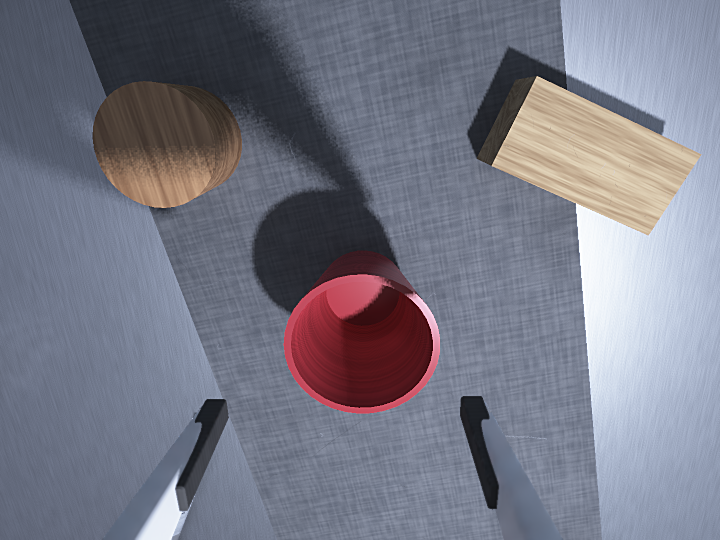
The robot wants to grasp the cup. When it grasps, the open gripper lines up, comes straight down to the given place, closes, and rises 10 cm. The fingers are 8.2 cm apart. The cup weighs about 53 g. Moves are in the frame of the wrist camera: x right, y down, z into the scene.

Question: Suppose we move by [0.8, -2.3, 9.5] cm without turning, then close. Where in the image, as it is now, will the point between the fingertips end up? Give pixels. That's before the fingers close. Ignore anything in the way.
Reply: [363, 316]

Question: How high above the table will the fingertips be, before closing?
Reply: 3.7 cm

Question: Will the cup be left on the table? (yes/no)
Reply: no

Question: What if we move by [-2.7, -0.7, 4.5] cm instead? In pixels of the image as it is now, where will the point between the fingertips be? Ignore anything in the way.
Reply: [287, 362]
